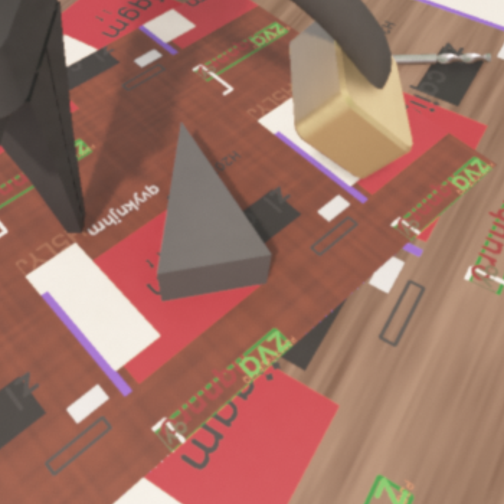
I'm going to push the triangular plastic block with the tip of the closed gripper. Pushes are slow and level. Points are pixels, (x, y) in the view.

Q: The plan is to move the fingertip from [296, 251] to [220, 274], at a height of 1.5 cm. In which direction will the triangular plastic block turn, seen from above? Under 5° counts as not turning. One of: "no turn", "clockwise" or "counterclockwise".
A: clockwise
